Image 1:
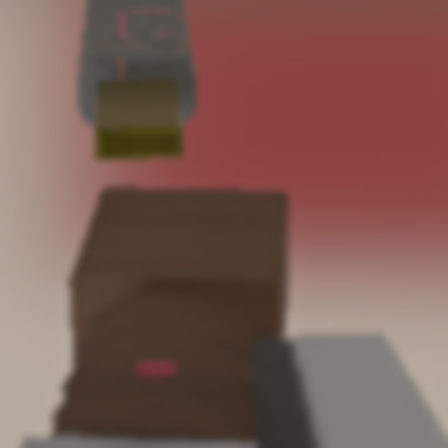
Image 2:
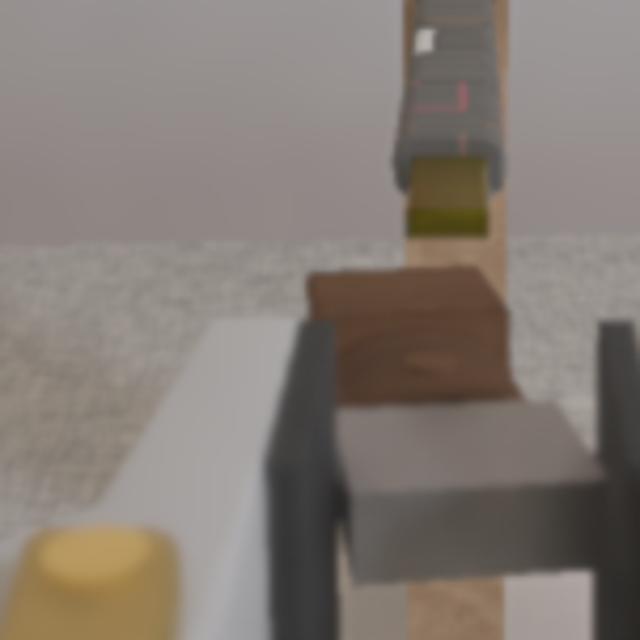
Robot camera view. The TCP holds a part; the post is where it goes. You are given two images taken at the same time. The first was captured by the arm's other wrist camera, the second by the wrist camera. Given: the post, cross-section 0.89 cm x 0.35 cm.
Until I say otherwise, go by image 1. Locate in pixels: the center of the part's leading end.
(195, 242)
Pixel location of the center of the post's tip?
(139, 145)
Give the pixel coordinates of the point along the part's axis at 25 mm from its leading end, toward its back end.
(160, 400)
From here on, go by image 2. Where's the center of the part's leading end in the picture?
(394, 323)
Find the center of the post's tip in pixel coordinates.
(447, 225)
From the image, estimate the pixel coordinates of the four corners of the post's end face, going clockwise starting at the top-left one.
(410, 215), (484, 215), (484, 236), (410, 236)
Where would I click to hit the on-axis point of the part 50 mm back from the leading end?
(478, 524)
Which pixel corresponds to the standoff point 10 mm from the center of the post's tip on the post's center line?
(446, 257)
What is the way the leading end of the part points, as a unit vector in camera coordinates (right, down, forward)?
[-0.14, -0.10, 0.98]
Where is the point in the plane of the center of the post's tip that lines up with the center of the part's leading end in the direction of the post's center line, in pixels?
(406, 220)
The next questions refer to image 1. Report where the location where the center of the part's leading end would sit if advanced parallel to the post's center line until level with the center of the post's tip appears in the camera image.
(183, 149)
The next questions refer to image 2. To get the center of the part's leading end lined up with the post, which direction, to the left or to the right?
right
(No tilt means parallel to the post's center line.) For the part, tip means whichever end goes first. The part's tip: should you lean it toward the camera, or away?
toward
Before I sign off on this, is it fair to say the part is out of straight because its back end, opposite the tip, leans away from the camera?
No
